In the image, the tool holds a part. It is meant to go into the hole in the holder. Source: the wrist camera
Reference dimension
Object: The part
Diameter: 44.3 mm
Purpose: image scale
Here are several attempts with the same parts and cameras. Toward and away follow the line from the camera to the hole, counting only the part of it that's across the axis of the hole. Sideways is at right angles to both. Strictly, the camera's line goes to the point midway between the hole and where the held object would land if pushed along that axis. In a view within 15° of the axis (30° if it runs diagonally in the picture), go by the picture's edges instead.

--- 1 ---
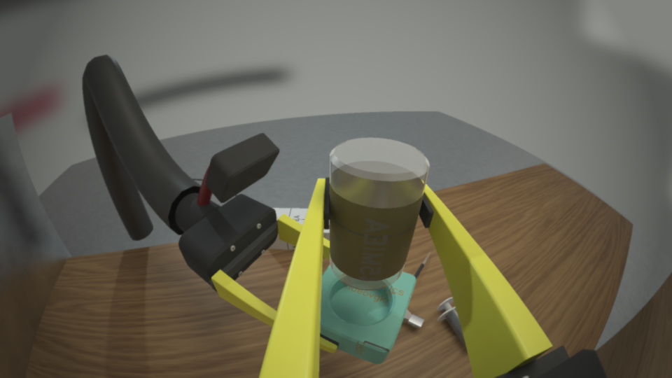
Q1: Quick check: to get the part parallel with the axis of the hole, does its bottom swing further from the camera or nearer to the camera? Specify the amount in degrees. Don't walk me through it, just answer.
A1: 0°
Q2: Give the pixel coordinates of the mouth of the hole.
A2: (361, 295)
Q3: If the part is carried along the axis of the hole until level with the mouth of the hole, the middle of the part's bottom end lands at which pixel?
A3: (361, 295)

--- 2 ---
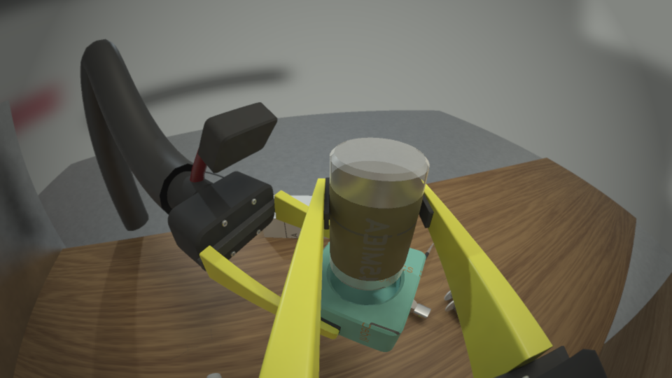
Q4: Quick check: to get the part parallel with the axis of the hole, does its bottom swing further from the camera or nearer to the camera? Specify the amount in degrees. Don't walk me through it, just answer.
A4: 0°
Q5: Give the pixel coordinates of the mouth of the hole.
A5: (366, 273)
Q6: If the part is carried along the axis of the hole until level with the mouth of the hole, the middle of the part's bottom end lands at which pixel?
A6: (365, 272)

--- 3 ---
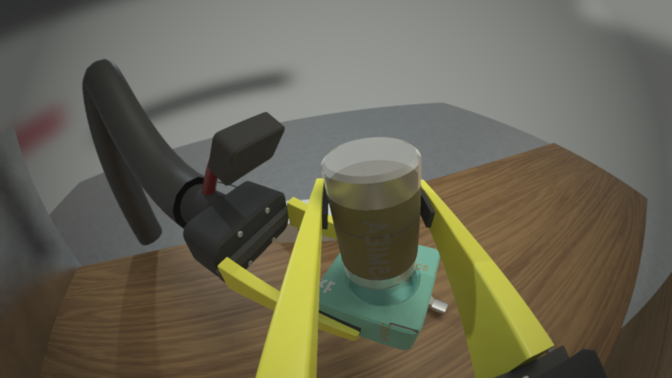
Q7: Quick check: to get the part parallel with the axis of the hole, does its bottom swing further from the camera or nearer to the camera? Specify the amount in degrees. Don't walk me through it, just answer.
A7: Nearer, 1°
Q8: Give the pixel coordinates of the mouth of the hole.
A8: (382, 274)
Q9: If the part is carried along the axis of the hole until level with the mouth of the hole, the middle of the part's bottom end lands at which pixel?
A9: (378, 273)

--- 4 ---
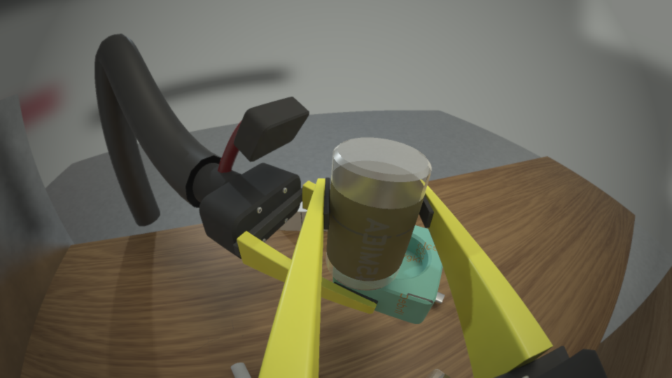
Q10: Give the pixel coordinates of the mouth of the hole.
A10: (397, 251)
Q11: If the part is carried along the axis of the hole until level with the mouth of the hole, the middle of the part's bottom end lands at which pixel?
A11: (361, 271)

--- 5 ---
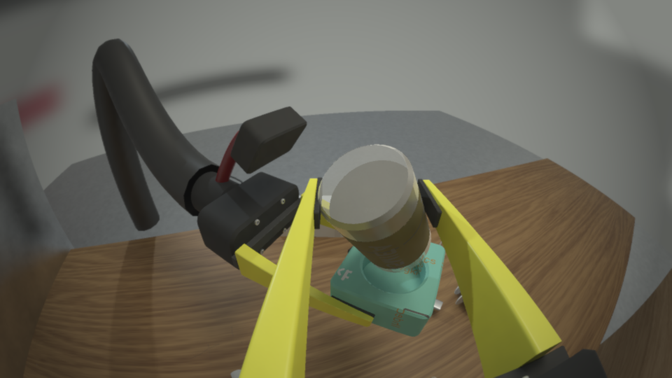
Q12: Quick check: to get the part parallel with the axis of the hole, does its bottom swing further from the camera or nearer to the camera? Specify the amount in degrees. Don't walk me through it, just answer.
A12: Nearer, 30°
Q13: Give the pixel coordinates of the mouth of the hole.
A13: (395, 265)
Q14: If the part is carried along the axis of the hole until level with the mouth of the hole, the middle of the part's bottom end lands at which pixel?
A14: (393, 260)

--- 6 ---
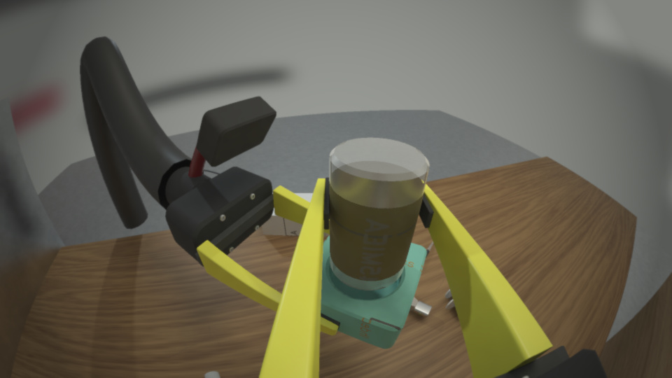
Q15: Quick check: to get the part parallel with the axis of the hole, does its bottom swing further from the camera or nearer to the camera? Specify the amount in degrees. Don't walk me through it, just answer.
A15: 0°
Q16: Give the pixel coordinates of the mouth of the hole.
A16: (365, 267)
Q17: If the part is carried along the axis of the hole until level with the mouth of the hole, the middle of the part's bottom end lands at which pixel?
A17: (366, 267)

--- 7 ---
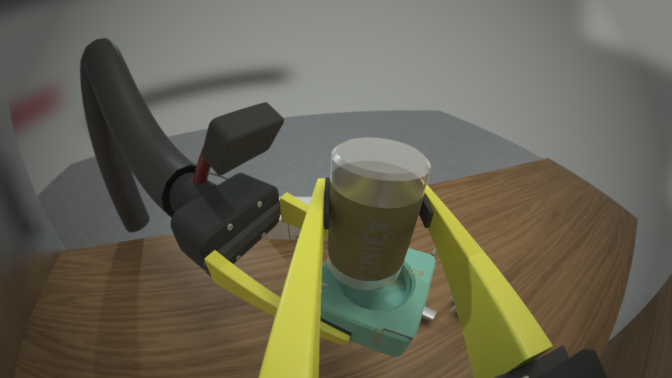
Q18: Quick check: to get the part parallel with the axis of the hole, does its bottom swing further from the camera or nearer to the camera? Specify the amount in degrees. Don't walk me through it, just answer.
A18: Further, 1°
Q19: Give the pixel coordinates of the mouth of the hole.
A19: (376, 277)
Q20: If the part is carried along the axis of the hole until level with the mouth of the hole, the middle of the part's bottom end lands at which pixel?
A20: (363, 272)

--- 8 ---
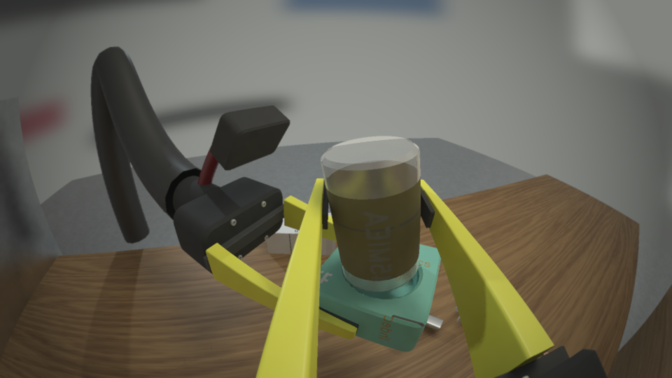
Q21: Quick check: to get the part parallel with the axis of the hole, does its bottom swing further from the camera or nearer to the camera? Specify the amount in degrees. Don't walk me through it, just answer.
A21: Nearer, 4°
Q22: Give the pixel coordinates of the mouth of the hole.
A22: (382, 268)
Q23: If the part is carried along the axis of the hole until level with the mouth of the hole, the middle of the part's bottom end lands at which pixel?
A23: (379, 270)
